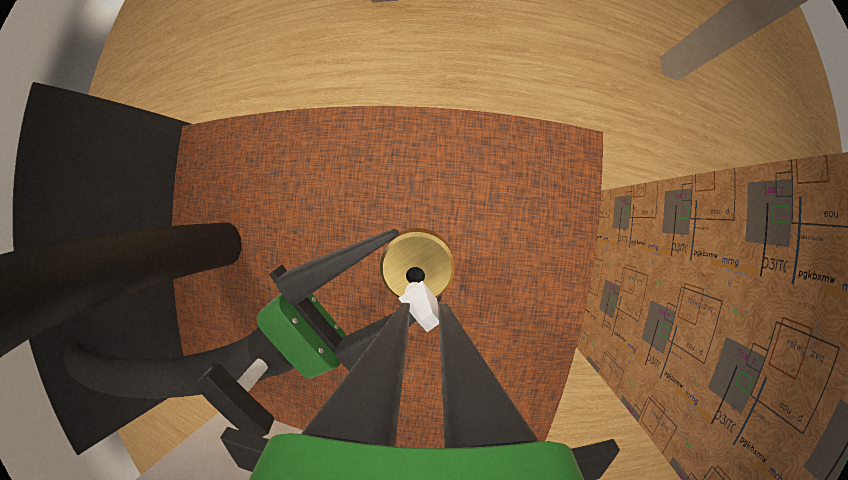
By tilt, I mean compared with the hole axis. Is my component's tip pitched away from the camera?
No.

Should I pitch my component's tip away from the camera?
Yes.

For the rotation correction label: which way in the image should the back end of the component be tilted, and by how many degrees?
Left, 17°

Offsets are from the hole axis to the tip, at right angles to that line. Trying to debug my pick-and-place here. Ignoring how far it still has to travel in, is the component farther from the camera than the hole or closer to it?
Farther
